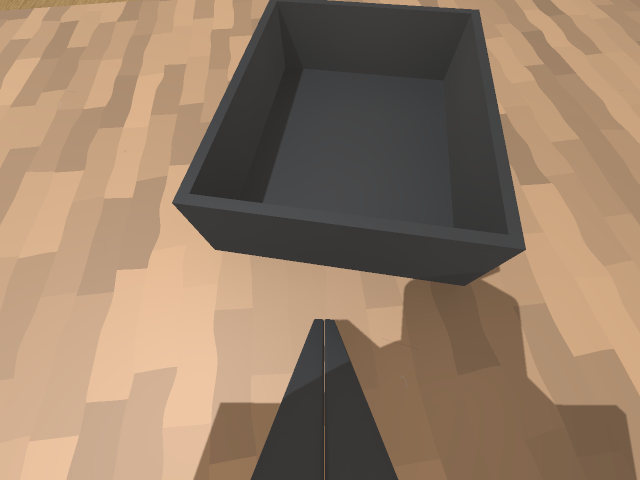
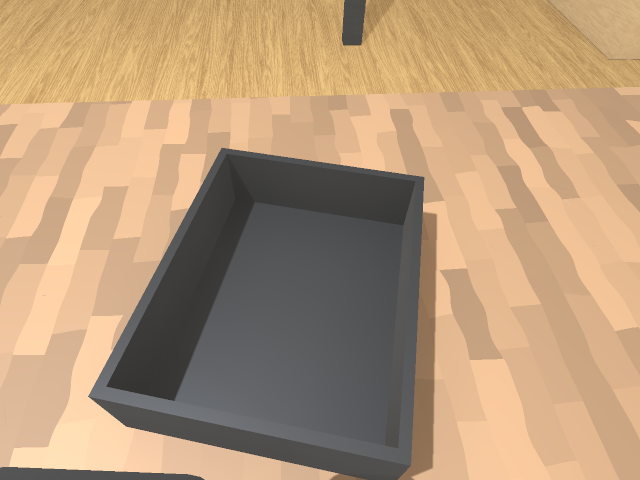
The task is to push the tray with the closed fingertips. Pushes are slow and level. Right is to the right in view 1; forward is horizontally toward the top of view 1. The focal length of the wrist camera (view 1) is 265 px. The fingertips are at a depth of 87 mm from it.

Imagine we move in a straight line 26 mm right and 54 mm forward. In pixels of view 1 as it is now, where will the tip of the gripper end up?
(386, 199)

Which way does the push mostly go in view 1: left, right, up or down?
up

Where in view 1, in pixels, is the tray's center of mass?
(353, 132)

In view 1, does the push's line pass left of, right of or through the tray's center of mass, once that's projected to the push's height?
Right of it

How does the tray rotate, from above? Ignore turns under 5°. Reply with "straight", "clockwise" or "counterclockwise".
counterclockwise
